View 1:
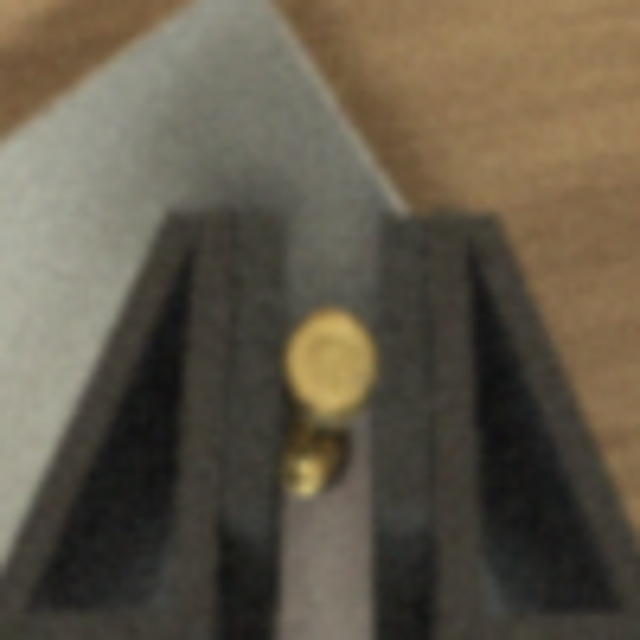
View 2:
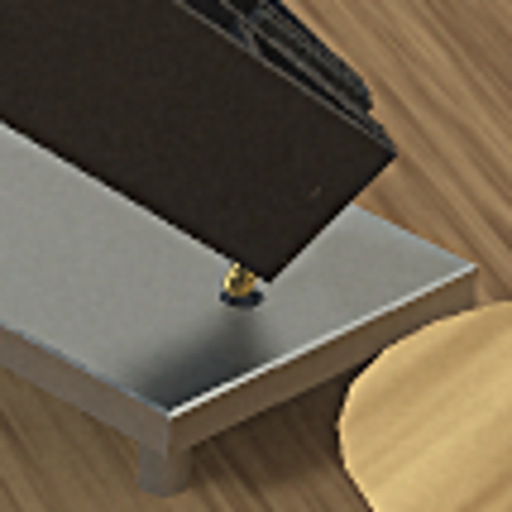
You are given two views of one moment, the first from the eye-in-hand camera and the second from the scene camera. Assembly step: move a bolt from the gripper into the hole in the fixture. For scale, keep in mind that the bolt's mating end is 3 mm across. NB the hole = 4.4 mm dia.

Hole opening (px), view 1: (312, 448)
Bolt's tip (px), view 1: (303, 462)
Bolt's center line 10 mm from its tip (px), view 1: (317, 414)
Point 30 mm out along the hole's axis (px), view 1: (307, 541)
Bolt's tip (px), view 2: (235, 289)
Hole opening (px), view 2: (242, 297)
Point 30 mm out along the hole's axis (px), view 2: (257, 21)
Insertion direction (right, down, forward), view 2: [-0.03, 0.93, 0.37]
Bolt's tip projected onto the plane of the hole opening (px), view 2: (235, 294)
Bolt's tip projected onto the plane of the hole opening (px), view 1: (303, 461)

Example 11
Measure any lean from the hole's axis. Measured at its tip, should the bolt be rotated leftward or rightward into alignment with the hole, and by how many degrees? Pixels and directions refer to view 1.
Rightward, 4°

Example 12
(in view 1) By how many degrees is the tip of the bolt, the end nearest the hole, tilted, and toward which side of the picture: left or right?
4° to the left

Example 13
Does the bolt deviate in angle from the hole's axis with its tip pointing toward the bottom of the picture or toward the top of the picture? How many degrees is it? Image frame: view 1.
Down, 19 degrees

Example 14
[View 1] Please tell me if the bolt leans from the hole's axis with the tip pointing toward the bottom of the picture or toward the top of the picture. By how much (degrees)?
Down, 19 degrees

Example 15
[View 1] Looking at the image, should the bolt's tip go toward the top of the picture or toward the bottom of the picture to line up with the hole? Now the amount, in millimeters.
Up, 0.6 mm

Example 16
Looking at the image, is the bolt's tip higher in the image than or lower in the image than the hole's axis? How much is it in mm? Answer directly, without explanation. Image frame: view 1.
Lower, 0.6 mm

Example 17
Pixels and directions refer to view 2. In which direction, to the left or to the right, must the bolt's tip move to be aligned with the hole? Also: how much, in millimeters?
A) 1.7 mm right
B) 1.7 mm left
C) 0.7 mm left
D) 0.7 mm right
D

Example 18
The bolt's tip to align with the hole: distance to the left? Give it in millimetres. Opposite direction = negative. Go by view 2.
-0.7
